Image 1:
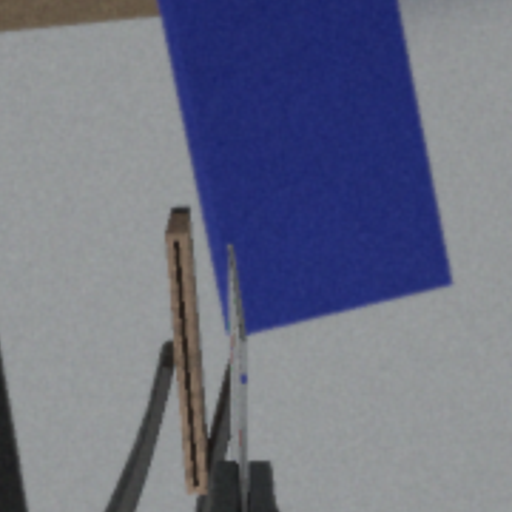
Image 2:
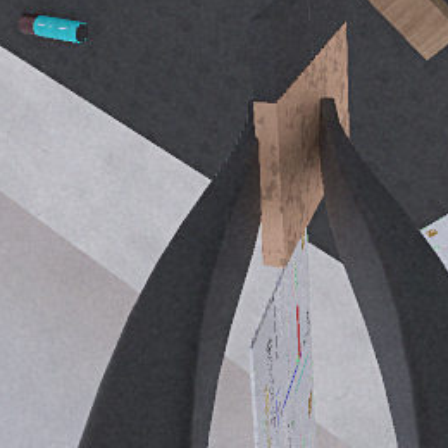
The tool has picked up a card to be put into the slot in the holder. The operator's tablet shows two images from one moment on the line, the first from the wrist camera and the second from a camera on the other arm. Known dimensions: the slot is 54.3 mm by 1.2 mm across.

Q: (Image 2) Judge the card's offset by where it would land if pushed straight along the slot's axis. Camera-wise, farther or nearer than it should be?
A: Farther

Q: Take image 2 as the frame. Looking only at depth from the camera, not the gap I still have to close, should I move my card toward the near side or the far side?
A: Toward the near side.

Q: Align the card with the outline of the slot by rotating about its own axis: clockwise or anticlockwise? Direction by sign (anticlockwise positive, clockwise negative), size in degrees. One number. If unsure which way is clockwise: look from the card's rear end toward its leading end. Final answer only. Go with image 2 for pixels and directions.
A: 3

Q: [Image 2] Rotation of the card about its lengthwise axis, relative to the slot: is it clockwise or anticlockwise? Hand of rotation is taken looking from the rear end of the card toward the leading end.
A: Clockwise

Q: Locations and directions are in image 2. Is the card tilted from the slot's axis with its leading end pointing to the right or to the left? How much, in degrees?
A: 0 deg

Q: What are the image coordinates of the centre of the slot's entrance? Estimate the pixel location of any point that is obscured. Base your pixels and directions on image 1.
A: (186, 366)

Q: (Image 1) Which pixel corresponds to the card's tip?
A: (232, 381)

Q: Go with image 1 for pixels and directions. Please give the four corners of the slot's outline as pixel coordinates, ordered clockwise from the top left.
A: (174, 246), (179, 245), (198, 482), (193, 482)

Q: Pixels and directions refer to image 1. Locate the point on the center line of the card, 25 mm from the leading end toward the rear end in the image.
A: (235, 416)

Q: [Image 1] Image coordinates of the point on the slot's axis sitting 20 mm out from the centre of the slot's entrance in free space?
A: (184, 390)

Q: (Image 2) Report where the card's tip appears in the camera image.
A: (281, 275)

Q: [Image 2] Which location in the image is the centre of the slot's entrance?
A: (312, 198)

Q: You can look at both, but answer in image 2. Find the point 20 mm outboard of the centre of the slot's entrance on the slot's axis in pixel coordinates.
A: (315, 273)

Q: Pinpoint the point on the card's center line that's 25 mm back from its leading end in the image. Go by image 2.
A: (285, 360)

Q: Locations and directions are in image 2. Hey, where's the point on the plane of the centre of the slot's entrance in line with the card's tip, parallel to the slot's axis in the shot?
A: (276, 190)

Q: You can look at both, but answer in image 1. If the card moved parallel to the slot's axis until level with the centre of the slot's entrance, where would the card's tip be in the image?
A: (230, 355)

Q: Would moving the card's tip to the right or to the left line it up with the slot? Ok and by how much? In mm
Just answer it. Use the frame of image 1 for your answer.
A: Left, 9.3 mm

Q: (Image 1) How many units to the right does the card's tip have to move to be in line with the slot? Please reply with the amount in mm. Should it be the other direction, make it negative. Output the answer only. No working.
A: -9.3
